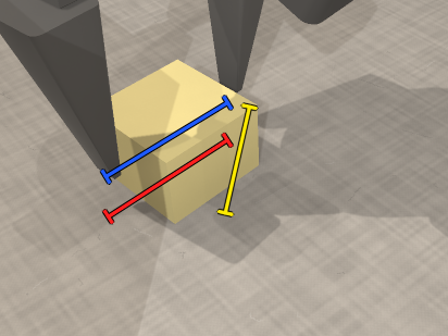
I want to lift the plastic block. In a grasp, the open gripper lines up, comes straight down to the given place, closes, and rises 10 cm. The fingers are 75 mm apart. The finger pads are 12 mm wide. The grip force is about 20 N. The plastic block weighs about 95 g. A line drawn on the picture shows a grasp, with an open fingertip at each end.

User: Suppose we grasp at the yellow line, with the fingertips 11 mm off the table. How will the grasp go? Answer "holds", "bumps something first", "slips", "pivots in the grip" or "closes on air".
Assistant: slips
